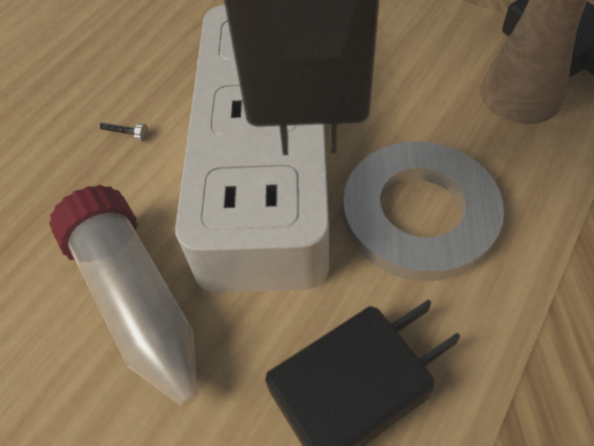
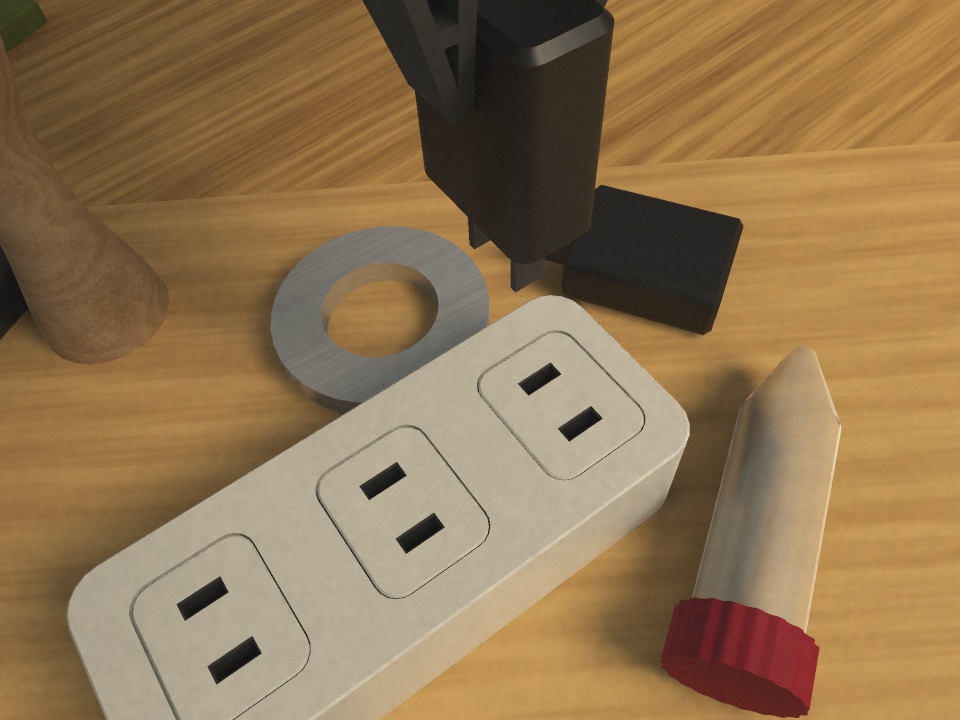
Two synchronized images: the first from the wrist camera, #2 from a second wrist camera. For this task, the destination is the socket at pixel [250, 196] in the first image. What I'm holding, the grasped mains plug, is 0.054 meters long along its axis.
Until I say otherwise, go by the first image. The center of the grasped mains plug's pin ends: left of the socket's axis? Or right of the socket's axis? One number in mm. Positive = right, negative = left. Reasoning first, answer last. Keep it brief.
Bottom at (309, 146), socket at (250, 196)
Gap along the axis ≈ 23.7 mm
Pushed straight in, it lands at (311, 197)
Its miss has a component of 60.5 px right
Scale that way ≈ 3.28 px/mm
Offset = 60.5 / 3.28 = 18.4 mm
Answer: 18.4
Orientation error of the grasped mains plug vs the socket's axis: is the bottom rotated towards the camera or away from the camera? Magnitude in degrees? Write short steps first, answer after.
If it were straight, the grasped mains plug would be seen about 41° from end-on
It's seen about 40° from end-on
Its top leans 41 - 40 = 1° towards the camera, so its bottom points away from the camera
Answer: Away, 1°
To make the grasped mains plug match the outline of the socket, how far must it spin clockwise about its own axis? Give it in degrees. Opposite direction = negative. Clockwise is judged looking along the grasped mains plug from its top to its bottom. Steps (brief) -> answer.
Across its bottom, its midline runs from (282, 147) to (335, 145)
Matched to the socket, that would run from (282, 147) to (335, 145)
So it's rolled about 0°
Answer: 0
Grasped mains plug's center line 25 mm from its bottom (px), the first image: (305, 75)
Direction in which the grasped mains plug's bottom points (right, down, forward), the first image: [0.05, 0.53, 0.84]
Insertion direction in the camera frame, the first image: [0.05, 0.55, 0.84]
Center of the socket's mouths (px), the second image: (559, 400)
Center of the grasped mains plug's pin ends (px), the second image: (506, 261)
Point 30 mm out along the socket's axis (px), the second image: (566, 309)
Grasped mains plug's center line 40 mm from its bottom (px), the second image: (503, 76)
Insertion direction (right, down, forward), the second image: [0.05, 0.55, 0.84]
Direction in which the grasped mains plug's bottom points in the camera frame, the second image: [0.04, 0.55, 0.83]
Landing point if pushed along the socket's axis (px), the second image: (508, 335)
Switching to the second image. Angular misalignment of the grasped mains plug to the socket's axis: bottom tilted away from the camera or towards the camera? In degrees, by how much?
0°
